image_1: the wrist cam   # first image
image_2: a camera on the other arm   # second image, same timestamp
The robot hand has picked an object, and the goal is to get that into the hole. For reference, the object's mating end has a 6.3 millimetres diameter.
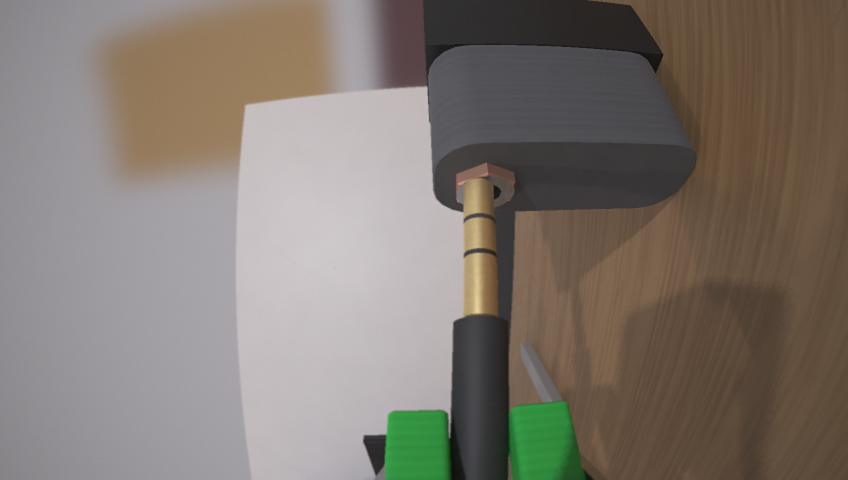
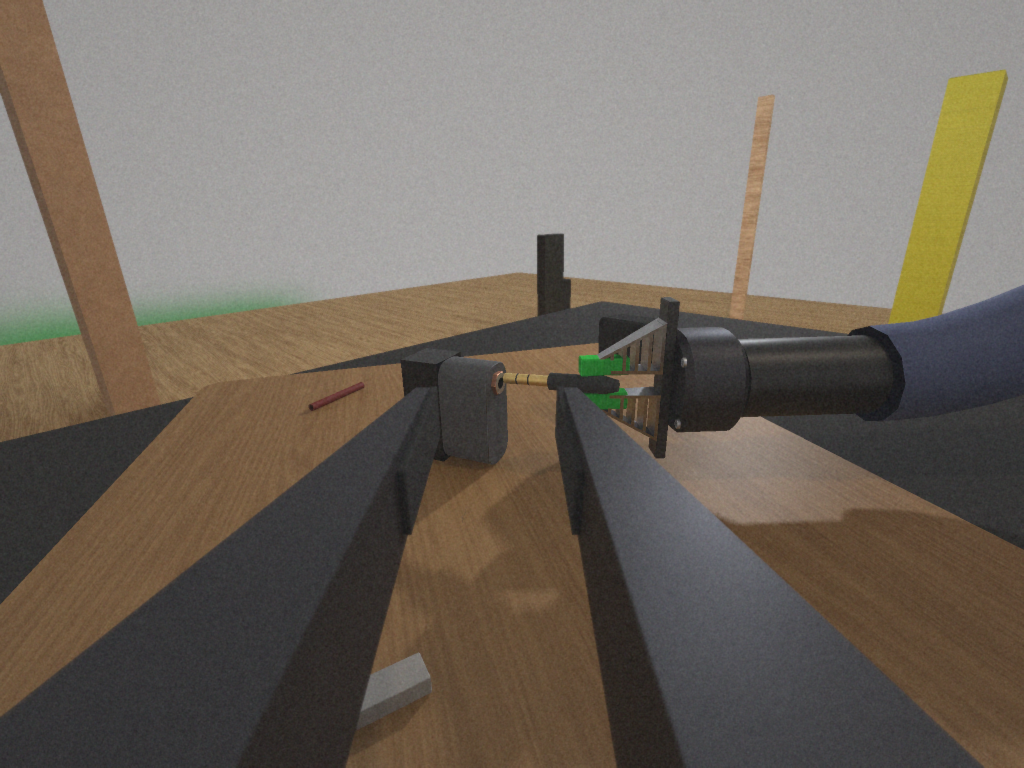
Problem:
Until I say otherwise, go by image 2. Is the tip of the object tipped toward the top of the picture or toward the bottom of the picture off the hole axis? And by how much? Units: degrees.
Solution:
Down, 3°
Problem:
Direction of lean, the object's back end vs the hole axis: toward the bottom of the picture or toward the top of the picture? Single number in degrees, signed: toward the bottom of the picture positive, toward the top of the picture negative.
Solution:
-3
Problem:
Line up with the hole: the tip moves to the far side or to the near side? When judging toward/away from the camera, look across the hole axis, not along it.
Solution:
Near side
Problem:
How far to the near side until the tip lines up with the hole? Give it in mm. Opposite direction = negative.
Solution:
3.1
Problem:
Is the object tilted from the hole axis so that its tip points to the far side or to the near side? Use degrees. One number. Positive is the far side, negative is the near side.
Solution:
2
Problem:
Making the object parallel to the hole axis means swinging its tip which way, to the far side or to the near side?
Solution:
Near side
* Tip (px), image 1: [478, 183]
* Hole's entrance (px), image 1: [485, 193]
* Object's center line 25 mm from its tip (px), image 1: [480, 297]
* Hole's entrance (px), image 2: [500, 383]
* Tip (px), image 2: [504, 378]
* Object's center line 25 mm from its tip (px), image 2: [542, 380]
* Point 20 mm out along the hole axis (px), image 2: [531, 387]
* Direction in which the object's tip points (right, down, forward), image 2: [-0.90, -0.07, 0.44]
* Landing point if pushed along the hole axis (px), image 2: [503, 377]
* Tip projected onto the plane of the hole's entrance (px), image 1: [478, 182]
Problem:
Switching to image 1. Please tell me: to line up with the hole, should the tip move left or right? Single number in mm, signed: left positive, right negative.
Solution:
-1.4
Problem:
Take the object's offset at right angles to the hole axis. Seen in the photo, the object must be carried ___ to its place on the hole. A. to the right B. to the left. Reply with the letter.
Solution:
A
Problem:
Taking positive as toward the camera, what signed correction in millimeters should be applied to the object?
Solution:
-4.3 mm
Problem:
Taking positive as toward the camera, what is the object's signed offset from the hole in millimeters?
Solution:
+4.3 mm
